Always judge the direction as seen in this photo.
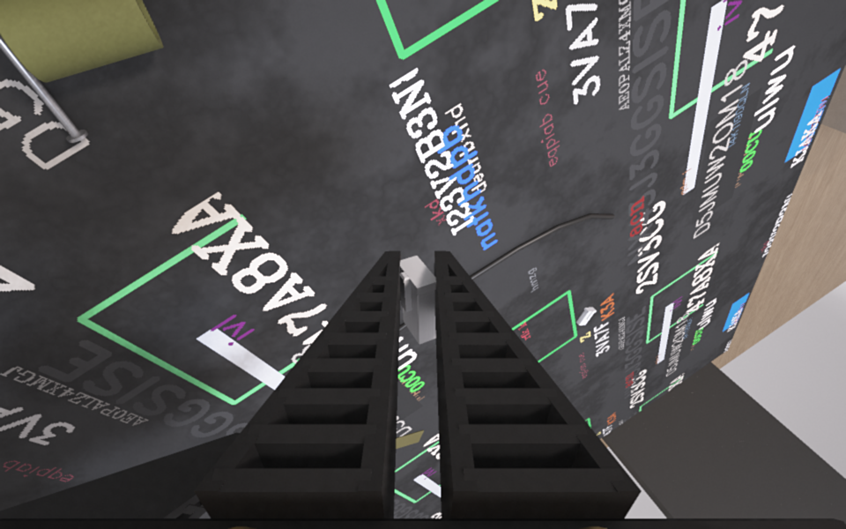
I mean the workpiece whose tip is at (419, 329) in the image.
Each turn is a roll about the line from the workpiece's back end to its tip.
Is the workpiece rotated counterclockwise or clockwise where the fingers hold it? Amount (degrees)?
Counterclockwise, 26 deg
